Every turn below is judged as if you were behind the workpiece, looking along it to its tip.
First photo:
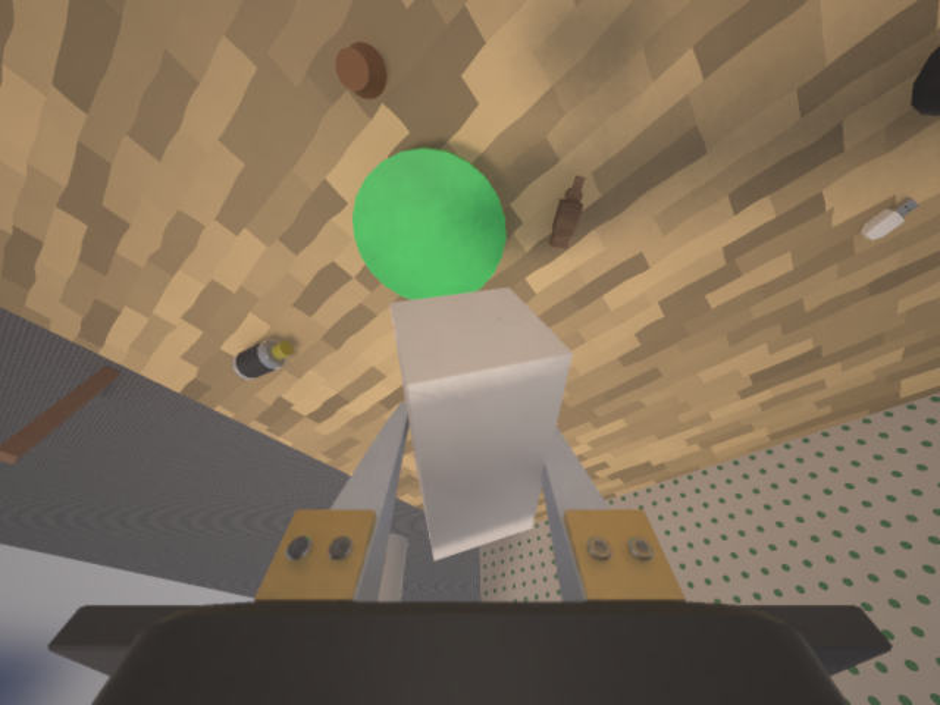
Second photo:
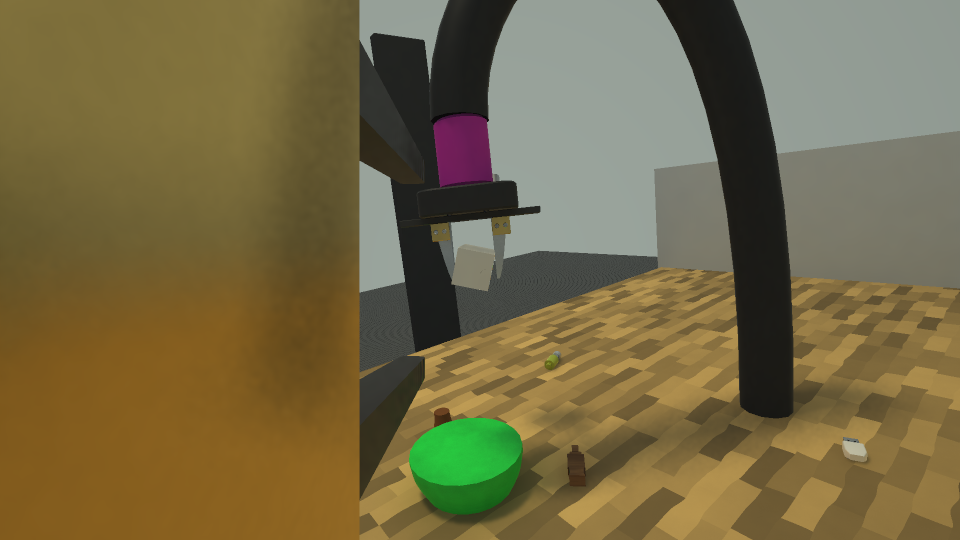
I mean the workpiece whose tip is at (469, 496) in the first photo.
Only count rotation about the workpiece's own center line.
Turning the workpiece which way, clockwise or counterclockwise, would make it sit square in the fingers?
clockwise
